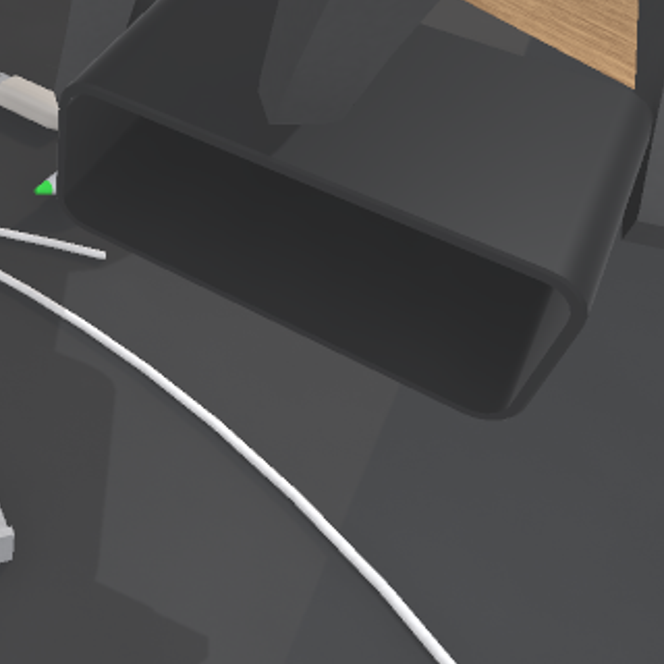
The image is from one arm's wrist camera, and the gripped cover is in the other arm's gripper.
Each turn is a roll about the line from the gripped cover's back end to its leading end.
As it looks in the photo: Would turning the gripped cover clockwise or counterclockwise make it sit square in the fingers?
Counterclockwise

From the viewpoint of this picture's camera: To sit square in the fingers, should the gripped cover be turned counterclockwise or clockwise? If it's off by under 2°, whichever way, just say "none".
Counterclockwise

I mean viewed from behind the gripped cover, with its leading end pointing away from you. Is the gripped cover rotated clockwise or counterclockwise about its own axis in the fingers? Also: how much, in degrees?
Counterclockwise, 5.3°
